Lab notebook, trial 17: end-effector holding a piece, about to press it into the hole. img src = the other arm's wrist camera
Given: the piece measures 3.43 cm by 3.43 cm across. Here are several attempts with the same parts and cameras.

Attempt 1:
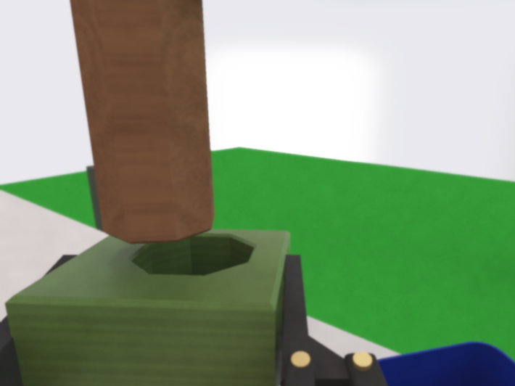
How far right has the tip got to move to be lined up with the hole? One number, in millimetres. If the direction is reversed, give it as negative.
10
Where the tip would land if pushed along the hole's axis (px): (164, 250)
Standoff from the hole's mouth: 9 mm

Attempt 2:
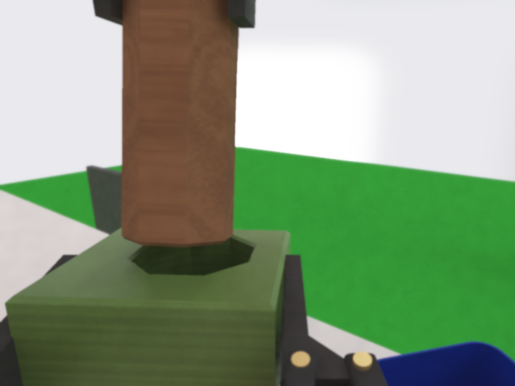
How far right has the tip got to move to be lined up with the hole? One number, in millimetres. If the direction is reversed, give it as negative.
5
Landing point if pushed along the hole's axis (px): (180, 251)
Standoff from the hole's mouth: 5 mm

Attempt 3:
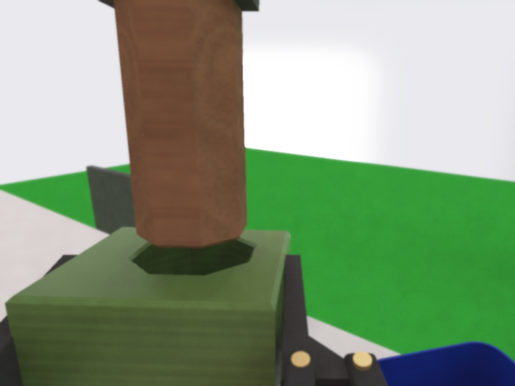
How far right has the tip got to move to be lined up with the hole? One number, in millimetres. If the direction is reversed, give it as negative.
0
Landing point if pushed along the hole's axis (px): (195, 251)
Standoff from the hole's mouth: 7 mm

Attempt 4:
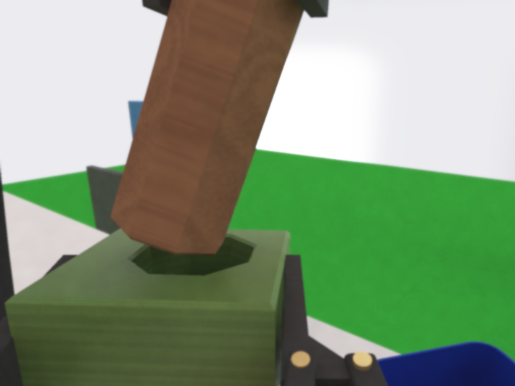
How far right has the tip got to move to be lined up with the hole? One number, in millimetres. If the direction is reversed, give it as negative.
8
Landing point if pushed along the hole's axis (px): (171, 256)
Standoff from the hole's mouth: 8 mm
